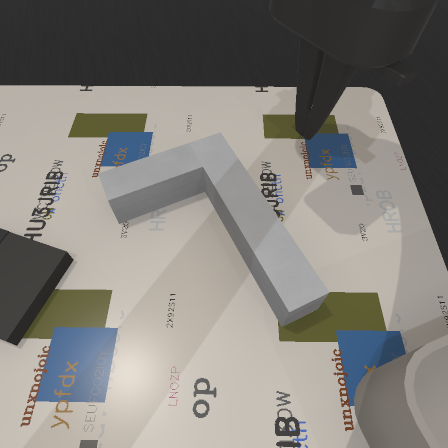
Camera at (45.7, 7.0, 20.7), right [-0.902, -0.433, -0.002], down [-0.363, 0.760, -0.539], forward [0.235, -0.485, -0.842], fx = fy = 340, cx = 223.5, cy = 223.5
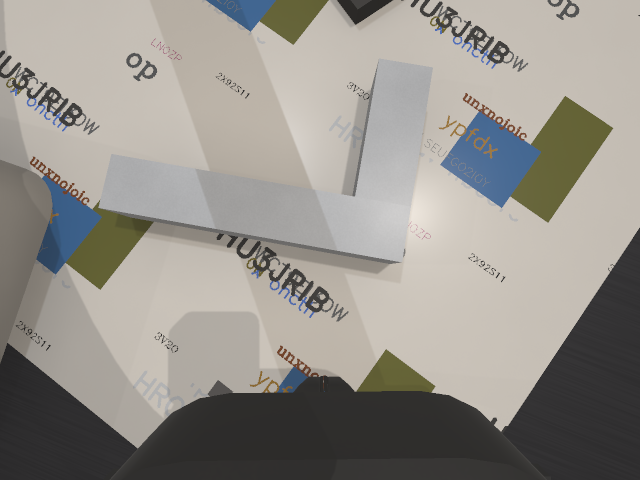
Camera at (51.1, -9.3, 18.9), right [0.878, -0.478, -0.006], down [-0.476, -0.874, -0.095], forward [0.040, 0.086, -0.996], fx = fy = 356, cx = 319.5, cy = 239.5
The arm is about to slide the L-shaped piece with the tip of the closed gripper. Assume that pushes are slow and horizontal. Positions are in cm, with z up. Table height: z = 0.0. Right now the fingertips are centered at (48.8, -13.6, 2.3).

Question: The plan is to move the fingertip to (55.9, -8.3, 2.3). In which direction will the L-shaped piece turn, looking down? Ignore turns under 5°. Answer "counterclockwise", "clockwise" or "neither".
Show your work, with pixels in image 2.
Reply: The push goes from (323, 380) to (401, 204).
In image 2, it goes mostly up.
The center of mass is at (302, 189). Projected to the push's height, it's at (301, 184).
The push's line passes right of the center of mass.
Pushing up, right of the center of mass, turns it counterclockwise.
Answer: counterclockwise
